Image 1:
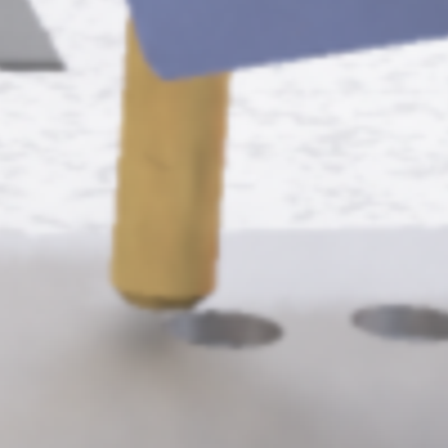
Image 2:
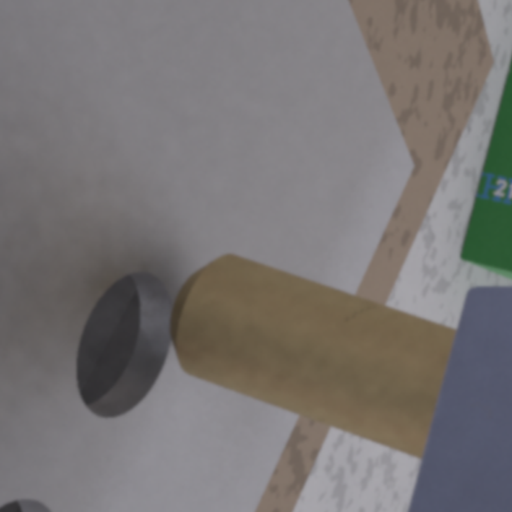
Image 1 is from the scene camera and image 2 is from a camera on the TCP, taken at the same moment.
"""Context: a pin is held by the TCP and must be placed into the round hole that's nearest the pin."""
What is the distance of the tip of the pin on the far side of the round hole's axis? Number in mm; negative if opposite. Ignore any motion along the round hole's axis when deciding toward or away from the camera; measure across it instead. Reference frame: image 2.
+4

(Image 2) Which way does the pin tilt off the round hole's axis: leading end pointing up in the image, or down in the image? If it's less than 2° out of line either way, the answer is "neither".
Up

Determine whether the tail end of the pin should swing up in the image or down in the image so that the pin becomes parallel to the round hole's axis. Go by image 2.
Up

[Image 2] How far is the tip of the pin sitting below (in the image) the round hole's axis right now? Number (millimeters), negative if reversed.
-4

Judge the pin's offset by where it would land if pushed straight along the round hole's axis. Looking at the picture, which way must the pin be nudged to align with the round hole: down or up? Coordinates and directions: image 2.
Down

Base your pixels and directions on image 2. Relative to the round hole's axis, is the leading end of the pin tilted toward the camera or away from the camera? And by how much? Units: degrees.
Toward, 4°

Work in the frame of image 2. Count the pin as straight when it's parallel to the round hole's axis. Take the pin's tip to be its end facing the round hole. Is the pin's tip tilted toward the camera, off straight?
Yes.
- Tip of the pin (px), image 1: (161, 304)
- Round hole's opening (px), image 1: (223, 328)
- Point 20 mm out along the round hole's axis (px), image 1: (241, 85)
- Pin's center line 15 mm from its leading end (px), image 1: (174, 118)
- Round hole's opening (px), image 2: (127, 345)
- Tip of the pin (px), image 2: (193, 308)
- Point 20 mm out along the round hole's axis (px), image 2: (411, 427)
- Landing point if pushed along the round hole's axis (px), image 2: (175, 303)
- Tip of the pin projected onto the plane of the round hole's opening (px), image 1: (160, 320)

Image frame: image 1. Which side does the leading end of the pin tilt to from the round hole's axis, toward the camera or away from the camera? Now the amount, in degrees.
Toward, 6°
